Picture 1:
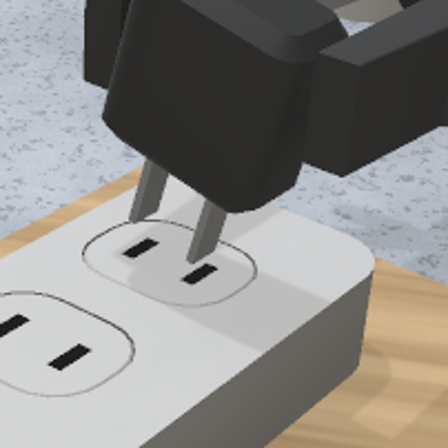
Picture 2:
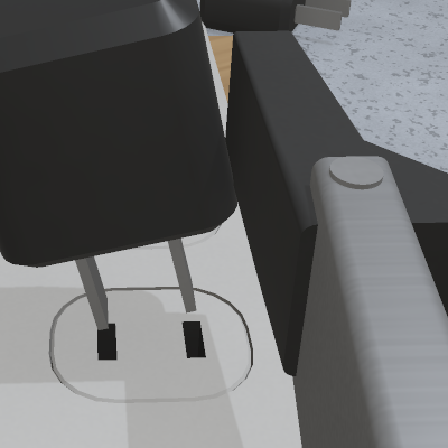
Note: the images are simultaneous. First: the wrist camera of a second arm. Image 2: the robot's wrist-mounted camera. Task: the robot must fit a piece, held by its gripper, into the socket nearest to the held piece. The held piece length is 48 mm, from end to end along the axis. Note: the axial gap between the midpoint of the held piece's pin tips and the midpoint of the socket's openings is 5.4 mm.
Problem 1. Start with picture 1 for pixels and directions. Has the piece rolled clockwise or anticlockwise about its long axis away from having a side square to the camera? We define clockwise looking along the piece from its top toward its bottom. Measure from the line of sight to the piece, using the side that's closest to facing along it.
Clockwise
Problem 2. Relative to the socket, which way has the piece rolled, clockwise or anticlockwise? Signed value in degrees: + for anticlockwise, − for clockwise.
0
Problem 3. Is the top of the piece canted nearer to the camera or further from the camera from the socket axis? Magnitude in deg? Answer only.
8° nearer
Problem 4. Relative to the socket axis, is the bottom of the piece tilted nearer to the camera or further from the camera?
Further
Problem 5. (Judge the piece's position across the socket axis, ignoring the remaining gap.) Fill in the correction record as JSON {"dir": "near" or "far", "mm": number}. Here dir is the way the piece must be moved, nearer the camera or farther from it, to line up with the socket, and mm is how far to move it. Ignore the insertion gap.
{"dir": "far", "mm": 1.2}
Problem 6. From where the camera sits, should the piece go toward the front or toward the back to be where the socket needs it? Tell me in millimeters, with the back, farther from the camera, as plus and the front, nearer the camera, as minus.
+1.2 mm
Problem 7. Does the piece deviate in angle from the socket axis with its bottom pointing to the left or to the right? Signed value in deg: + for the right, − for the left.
-11
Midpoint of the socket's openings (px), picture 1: (169, 261)
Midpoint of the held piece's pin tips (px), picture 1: (170, 236)
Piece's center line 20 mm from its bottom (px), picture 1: (201, 140)
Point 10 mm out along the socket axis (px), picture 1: (173, 209)
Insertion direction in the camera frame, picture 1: [-0.06, 0.85, 0.52]
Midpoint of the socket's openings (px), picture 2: (150, 340)
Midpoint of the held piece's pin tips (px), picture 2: (146, 307)
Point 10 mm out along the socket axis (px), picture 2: (152, 287)
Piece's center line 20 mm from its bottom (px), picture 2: (114, 196)
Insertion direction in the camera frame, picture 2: [-0.01, 0.86, 0.51]
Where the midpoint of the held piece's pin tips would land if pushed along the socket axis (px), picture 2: (145, 335)
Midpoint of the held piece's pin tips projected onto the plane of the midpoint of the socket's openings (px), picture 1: (169, 264)
